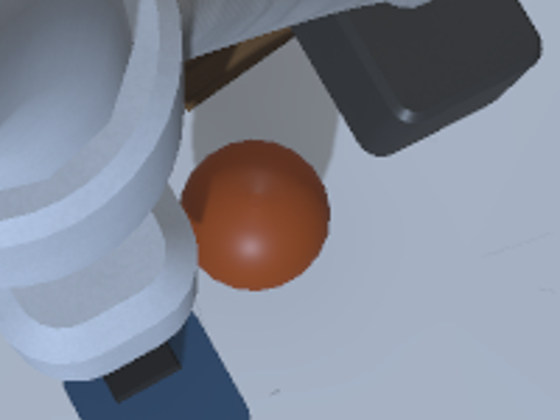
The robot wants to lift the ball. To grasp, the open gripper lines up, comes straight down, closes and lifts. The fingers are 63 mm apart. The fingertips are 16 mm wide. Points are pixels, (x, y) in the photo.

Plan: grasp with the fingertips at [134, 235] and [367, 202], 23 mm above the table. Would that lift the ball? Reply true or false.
true
